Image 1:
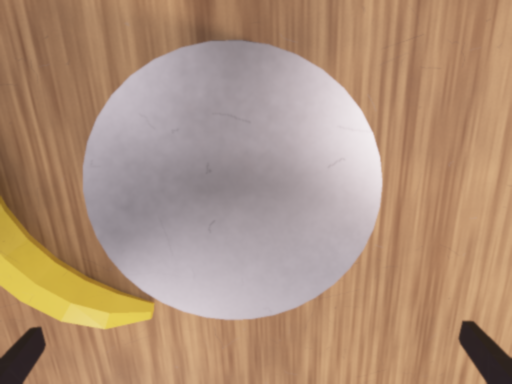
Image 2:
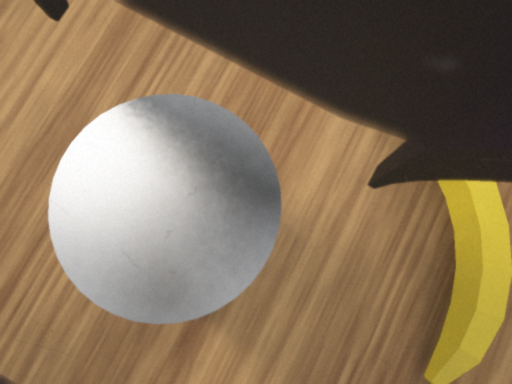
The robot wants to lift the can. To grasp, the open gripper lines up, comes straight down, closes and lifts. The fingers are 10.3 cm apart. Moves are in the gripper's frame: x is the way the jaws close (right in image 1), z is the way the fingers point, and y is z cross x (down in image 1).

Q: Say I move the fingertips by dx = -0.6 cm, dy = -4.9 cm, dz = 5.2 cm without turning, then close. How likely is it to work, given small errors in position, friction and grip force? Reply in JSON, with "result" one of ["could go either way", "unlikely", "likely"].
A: {"result": "likely"}

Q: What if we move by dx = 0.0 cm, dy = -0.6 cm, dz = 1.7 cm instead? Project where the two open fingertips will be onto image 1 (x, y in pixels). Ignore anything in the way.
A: (69, 276) and (433, 271)

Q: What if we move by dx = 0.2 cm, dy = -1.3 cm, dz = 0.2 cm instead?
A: (46, 286) and (475, 280)
